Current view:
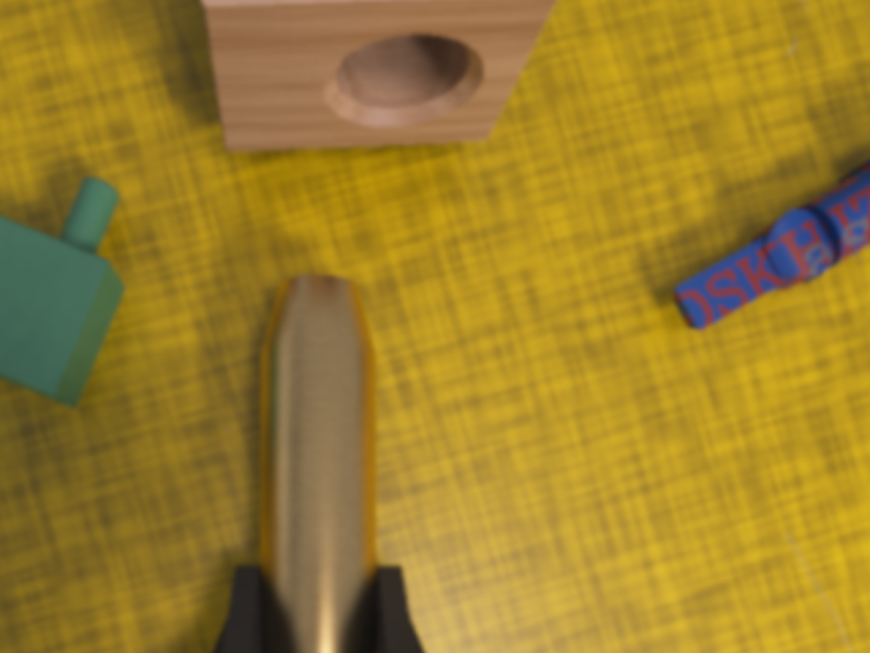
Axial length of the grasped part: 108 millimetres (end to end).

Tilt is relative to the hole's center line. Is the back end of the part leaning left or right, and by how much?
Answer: Left, 3°
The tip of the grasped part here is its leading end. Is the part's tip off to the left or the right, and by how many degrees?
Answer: The right, 3°
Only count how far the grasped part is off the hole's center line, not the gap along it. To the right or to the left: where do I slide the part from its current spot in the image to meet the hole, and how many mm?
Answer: To the right, 14.9 mm
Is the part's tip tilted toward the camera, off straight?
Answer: No.
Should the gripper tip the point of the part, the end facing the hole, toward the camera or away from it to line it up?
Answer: Toward the camera
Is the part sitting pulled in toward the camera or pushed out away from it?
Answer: Pushed out away from the camera, 14.9 mm.
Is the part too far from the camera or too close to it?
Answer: Too far from the camera, by 14.9 mm.
